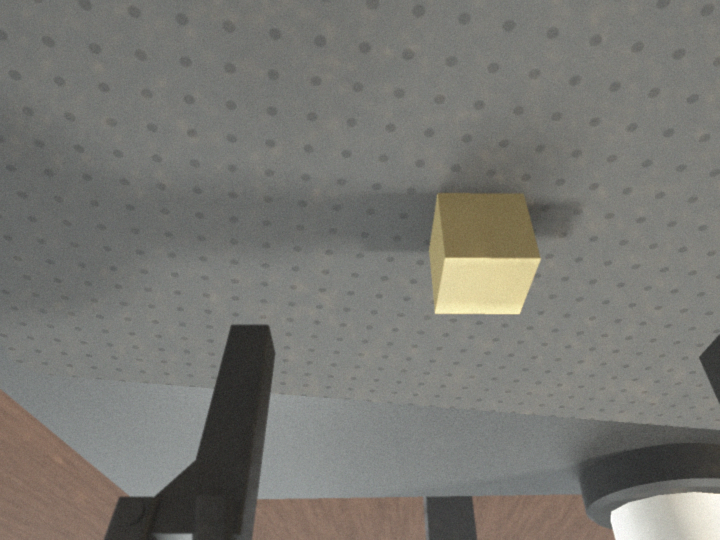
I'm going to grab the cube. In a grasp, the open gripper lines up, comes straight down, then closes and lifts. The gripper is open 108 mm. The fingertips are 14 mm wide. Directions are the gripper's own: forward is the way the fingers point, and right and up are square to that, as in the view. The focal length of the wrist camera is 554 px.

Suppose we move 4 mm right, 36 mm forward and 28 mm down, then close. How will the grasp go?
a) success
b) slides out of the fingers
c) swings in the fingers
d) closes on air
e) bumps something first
d
